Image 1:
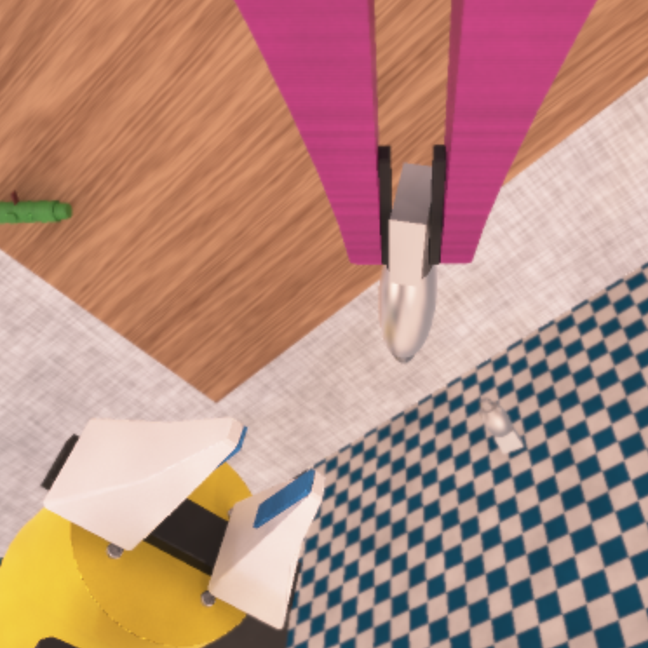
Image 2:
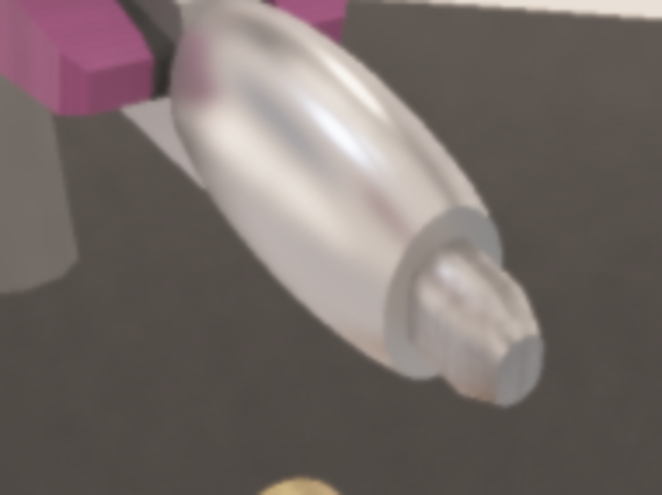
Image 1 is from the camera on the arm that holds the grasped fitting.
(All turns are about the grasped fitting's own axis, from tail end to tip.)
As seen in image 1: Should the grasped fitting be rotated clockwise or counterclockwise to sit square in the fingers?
Counterclockwise
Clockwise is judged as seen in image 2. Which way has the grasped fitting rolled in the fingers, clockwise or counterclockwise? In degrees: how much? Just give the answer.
9° counterclockwise
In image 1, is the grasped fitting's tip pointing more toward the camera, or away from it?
Away
